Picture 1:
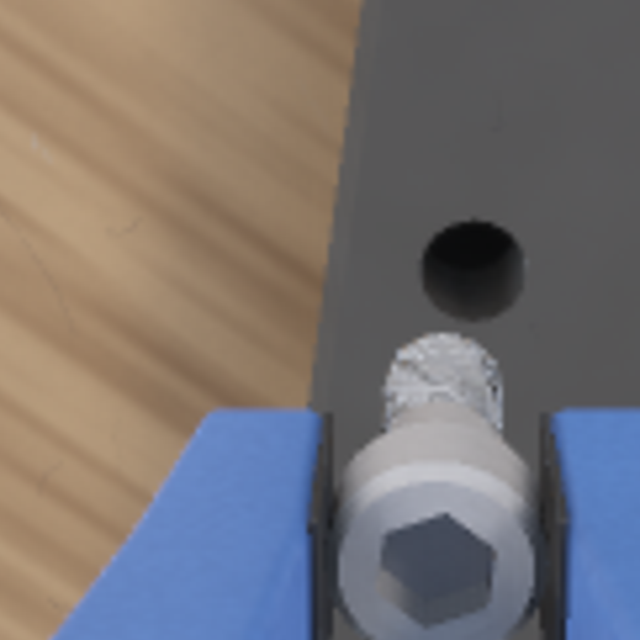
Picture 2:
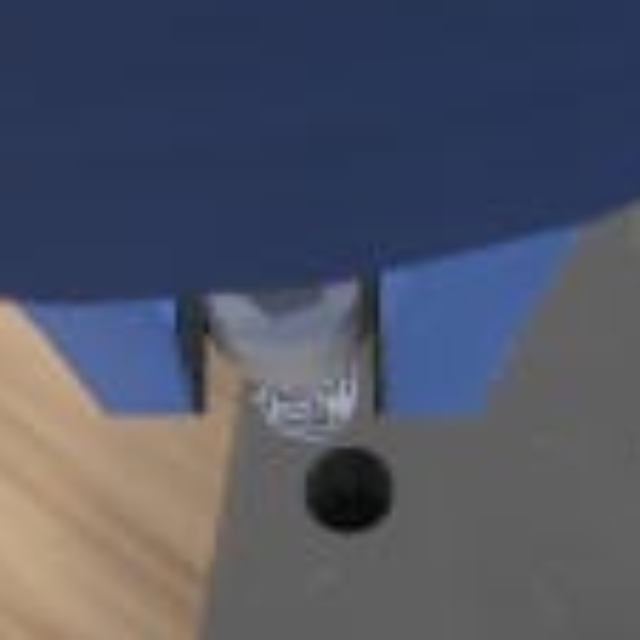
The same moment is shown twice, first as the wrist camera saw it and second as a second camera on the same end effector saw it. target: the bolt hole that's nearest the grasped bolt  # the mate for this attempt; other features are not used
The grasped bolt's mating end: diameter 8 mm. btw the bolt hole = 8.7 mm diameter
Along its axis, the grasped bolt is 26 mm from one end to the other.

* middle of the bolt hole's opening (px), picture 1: (473, 271)
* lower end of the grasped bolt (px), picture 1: (443, 385)
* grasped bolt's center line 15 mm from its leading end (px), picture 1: (439, 481)
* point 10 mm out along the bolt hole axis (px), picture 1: (476, 311)
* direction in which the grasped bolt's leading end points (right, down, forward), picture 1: [0.02, -0.30, 0.96]
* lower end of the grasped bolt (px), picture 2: (308, 396)
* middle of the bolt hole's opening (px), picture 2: (348, 489)
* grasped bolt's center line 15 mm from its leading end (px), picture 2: (294, 330)
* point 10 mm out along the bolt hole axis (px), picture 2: (346, 456)
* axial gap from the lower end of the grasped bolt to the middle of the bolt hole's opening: 25.5 mm
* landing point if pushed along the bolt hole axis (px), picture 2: (320, 490)
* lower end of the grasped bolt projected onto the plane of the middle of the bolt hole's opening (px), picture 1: (439, 272)

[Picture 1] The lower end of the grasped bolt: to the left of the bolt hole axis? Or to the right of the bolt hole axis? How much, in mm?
left, 2.7 mm

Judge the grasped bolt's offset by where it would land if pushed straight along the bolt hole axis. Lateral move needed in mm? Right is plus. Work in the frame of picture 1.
2.7 mm

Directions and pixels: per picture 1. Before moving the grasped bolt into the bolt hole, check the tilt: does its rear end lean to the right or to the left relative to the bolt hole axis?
left
